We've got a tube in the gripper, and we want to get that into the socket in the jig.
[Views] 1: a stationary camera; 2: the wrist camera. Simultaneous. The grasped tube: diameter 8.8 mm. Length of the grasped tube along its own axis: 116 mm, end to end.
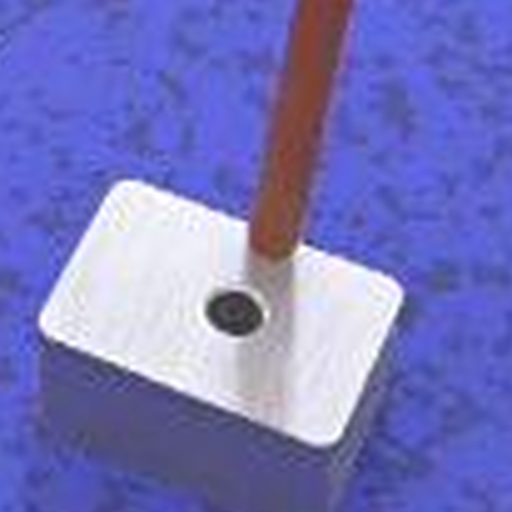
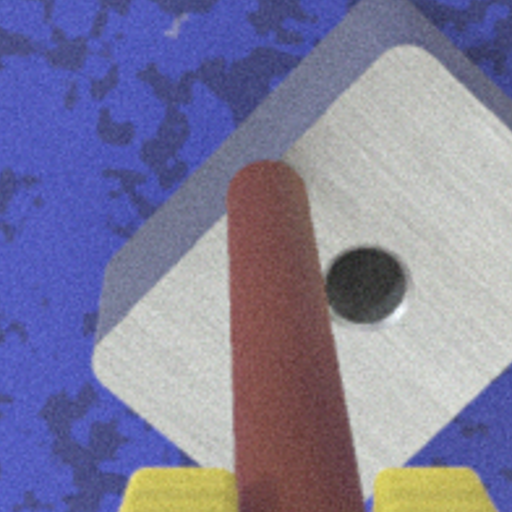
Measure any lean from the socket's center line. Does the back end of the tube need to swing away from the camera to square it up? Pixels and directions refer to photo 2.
Yes
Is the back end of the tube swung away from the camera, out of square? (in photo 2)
No
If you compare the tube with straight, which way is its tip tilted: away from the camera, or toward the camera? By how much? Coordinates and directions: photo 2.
Away from the camera, 3.4 degrees
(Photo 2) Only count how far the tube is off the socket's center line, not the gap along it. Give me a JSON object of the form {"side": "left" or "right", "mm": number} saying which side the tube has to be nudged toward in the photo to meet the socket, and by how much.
{"side": "right", "mm": 9.1}
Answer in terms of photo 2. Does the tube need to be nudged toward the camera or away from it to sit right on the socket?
Away from it
